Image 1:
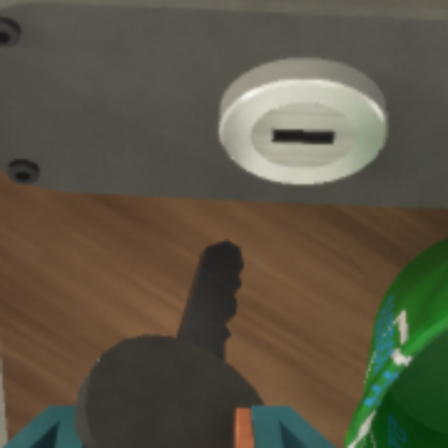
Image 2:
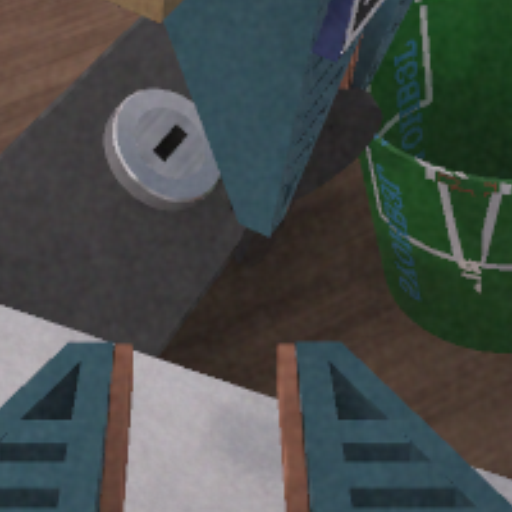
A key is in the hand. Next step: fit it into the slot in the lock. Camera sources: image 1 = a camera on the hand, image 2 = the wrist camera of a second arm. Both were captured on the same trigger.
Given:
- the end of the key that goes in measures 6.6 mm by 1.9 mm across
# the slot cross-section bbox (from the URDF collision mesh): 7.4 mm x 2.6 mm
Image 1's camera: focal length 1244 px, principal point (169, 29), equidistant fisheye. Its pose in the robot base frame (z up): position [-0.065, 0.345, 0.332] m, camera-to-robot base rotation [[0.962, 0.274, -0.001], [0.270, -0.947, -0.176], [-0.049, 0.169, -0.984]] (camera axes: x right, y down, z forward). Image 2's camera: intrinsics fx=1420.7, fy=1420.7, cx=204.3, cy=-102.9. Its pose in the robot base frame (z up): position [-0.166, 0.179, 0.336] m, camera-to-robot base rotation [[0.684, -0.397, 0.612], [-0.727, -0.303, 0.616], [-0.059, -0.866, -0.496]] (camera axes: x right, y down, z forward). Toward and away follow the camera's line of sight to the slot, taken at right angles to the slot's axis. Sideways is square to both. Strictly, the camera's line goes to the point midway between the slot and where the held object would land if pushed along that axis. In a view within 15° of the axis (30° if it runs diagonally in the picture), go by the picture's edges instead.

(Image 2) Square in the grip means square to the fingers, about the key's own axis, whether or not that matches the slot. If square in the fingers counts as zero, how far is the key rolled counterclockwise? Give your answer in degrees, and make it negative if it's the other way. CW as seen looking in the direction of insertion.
-28
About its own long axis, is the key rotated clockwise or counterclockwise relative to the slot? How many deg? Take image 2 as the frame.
clockwise, 26°
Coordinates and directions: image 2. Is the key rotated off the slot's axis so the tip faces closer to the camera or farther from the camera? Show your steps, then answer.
Tip at (250, 261)
10 mm back along its center line: (265, 230)
If it were straight, that would be at (283, 234)
The difference has a component of 9.5 px closer to the camera
At about 5.14 px/mm, that's 9.5 / 5.14 = 1.8 mm
Its rear end leans asin(1.8 / 10) = 10° that way, so its tip points farther from the camera
=> farther
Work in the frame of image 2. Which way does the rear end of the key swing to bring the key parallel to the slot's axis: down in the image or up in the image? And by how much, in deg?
down, 14°
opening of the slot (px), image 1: (303, 136)
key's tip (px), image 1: (229, 247)
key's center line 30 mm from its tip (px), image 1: (183, 418)
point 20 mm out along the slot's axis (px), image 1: (304, 280)
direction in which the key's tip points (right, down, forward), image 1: [0.21, -0.51, 0.83]
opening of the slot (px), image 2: (170, 142)
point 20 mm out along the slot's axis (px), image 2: (231, 83)
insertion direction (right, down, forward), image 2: [-0.48, 0.57, 0.67]
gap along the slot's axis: 2.5 mm
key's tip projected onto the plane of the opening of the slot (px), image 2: (242, 267)
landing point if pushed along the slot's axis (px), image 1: (230, 231)
